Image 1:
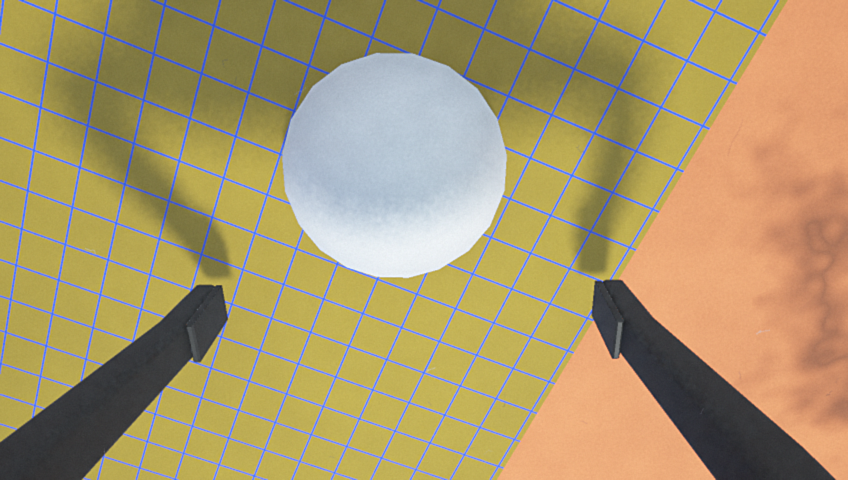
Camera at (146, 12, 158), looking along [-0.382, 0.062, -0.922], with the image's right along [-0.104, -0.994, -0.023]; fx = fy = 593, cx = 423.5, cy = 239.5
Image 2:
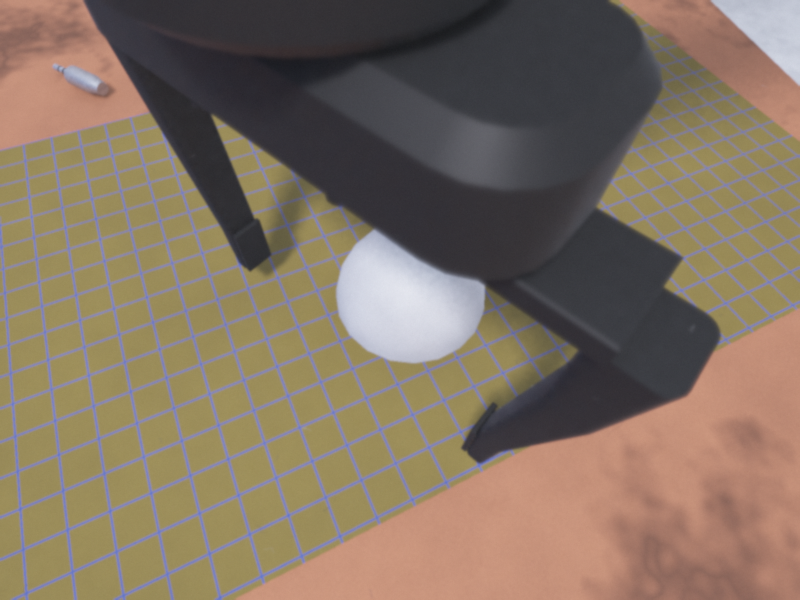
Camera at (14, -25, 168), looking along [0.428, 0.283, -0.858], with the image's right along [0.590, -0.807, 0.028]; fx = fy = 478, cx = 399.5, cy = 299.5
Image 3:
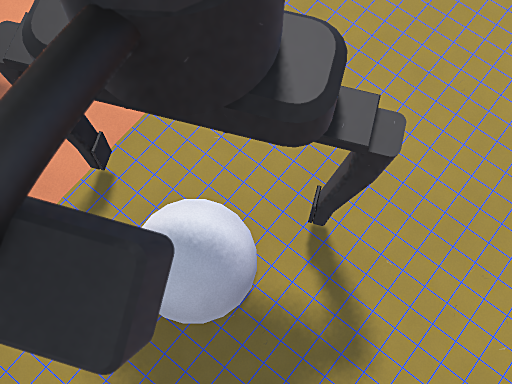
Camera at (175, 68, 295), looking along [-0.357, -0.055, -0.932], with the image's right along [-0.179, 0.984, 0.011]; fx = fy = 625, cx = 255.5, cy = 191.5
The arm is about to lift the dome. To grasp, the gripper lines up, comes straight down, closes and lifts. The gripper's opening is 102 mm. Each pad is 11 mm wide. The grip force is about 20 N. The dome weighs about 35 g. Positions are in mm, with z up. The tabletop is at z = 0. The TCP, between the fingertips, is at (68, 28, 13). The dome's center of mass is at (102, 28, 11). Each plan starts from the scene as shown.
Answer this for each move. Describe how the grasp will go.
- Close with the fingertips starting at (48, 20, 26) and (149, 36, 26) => It slips out of the fingers as they lift.
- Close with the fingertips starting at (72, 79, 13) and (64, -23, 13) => The fingers miss it, and close on air.
